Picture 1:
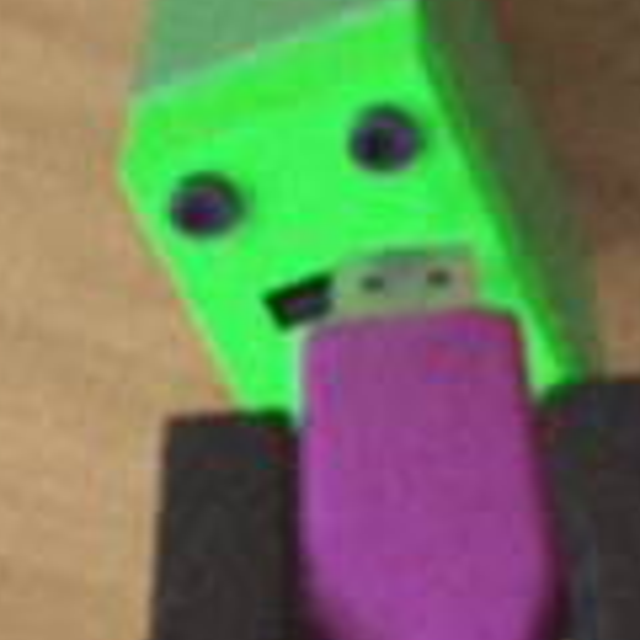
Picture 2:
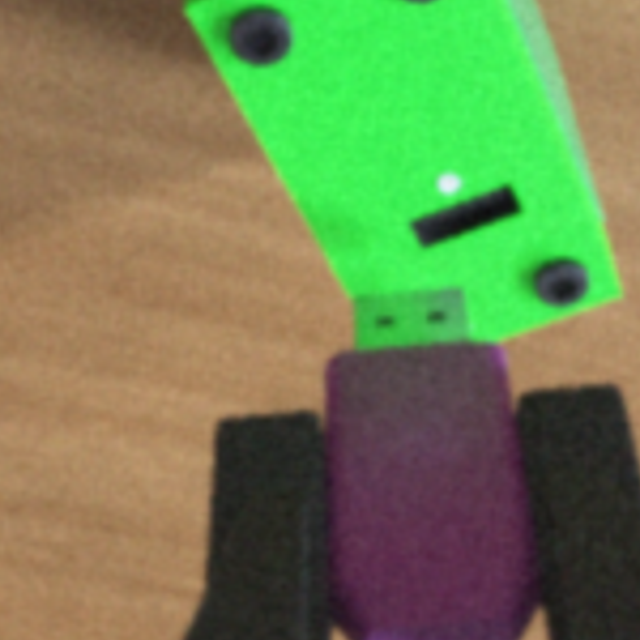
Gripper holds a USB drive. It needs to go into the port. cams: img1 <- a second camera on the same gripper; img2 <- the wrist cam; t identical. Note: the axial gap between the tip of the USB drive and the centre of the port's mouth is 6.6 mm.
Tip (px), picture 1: [404, 264]
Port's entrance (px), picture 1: [329, 291]
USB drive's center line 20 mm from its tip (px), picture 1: [417, 411]
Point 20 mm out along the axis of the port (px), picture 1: [325, 417]
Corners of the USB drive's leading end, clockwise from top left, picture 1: [332, 249], [473, 236], [476, 280], [336, 292]
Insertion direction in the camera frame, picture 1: [-0.02, -0.48, 0.88]
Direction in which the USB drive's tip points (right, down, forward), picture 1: [-0.06, -0.55, 0.83]
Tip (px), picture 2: [409, 305]
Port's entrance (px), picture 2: [465, 217]
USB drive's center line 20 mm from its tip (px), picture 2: [420, 423]
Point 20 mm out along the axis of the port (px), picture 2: [488, 338]
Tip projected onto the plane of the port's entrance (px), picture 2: [404, 267]
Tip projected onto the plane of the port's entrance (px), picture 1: [403, 227]
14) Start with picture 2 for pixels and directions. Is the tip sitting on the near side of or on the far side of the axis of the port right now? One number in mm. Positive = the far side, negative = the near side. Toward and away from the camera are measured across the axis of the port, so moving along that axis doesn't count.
5
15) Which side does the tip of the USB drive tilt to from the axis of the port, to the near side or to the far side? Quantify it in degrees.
5° to the far side
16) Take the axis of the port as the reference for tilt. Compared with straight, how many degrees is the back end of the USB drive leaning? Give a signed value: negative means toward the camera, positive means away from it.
-5°
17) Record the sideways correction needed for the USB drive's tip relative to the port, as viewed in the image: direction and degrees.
Left, 2°
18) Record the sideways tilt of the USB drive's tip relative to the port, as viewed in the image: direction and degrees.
Right, 2°
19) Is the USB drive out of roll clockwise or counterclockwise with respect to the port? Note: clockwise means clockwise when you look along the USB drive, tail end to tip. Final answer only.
Clockwise
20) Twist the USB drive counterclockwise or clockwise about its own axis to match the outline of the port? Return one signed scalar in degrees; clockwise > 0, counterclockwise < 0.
-18
